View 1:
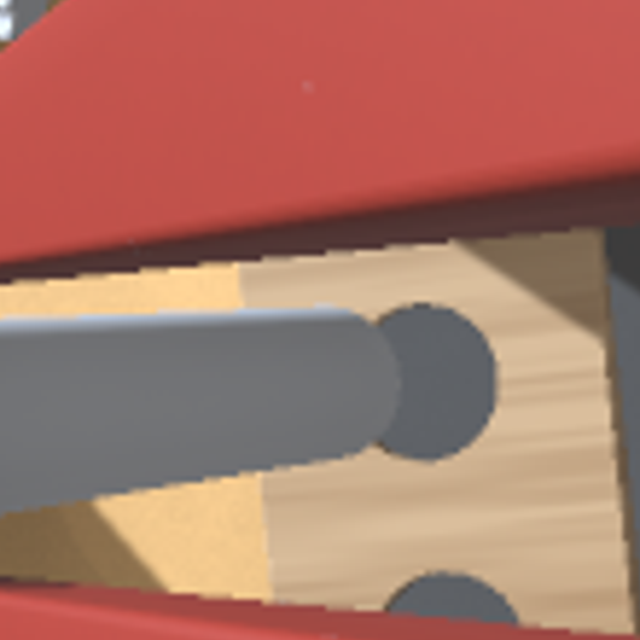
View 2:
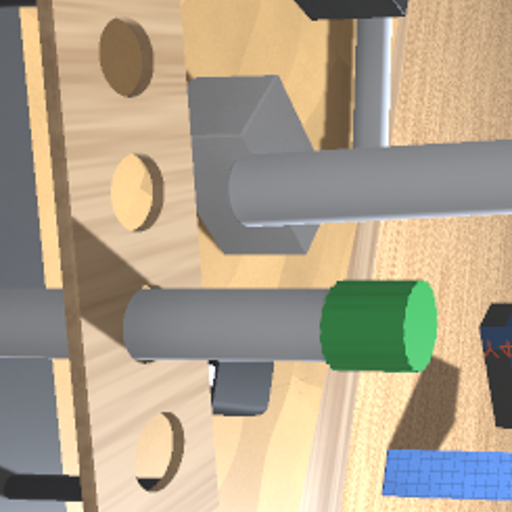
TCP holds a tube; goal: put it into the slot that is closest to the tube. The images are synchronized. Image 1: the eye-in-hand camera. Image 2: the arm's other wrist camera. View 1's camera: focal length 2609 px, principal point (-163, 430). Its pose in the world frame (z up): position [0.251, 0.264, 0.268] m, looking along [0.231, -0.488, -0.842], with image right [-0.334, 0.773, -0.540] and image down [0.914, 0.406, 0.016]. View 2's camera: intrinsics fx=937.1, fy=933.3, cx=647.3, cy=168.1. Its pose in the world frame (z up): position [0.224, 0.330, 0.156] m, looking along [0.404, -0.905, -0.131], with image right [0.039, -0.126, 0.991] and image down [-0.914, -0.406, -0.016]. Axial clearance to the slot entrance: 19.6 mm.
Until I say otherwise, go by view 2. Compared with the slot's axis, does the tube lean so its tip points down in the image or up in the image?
down
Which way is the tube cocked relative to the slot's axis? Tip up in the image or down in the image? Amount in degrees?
2° down
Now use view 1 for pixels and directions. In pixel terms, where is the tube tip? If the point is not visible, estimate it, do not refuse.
(331, 382)
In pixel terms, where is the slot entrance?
(421, 382)
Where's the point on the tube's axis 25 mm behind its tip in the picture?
(200, 395)
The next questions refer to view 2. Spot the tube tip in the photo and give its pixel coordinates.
(243, 191)
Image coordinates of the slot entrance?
(138, 192)
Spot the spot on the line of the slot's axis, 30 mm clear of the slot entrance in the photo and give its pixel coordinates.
(298, 190)
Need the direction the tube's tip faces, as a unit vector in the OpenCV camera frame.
[-0.99, 0.05, 0.11]
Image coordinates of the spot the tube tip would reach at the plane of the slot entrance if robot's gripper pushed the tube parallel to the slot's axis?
(140, 192)
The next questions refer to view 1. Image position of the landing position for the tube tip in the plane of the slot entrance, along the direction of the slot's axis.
(415, 382)
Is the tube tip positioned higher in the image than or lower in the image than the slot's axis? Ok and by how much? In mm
0.0 mm
